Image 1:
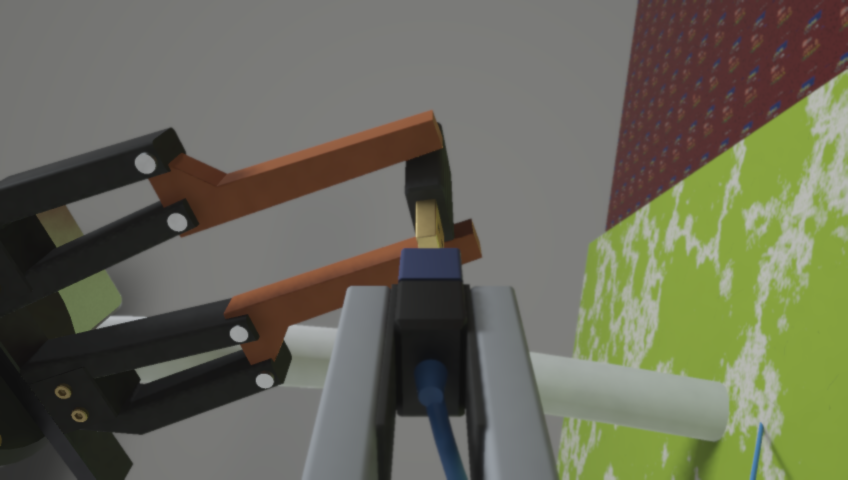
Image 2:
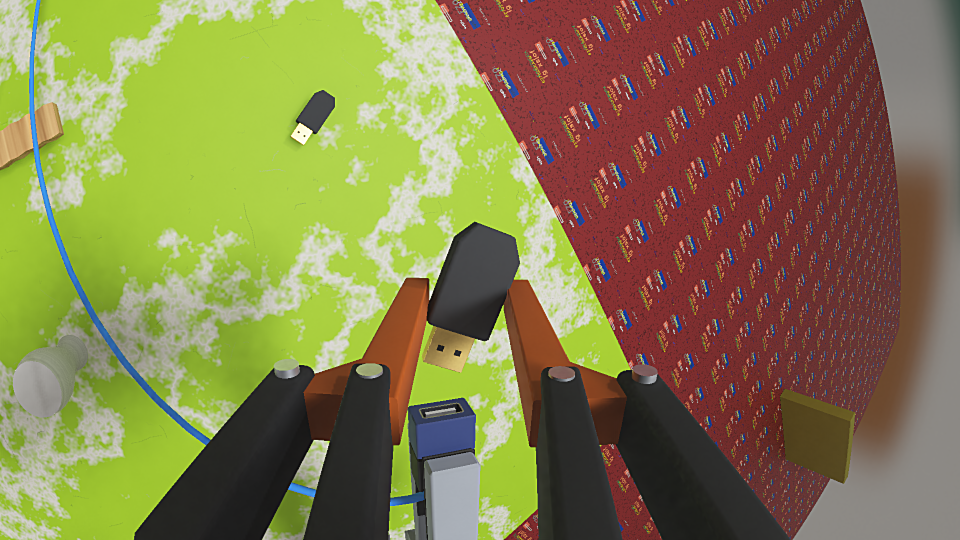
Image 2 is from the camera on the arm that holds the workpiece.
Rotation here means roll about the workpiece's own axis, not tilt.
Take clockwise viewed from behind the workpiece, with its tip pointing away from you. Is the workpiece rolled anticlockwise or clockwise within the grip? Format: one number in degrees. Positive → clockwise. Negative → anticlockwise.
-11

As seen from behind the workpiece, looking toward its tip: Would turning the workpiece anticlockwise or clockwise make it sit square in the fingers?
Clockwise

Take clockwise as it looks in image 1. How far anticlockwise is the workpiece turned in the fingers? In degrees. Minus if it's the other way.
-11

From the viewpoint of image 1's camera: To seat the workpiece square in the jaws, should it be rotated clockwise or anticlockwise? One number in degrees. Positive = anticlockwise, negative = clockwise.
11
